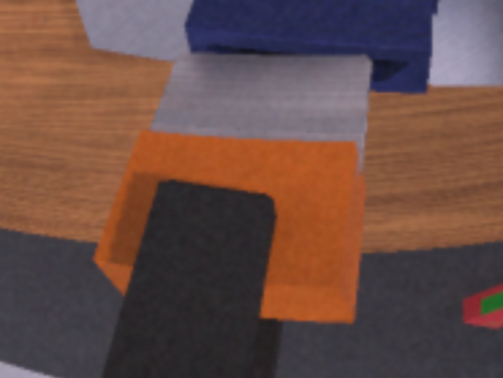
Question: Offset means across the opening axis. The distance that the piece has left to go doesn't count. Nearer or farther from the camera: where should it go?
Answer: nearer
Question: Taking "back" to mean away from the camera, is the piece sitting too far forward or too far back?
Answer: too far back
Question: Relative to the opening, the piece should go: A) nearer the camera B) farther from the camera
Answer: A
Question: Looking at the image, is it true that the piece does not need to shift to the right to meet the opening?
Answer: No
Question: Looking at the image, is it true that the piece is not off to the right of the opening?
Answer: Yes
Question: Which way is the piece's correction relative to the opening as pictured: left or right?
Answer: Right
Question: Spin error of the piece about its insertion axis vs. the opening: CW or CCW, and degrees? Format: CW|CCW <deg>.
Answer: CCW 8
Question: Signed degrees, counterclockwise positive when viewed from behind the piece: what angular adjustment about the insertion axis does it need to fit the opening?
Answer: -8
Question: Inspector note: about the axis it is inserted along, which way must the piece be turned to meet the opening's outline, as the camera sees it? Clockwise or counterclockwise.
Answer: clockwise
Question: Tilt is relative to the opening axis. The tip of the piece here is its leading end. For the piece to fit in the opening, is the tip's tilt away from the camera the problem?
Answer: Yes
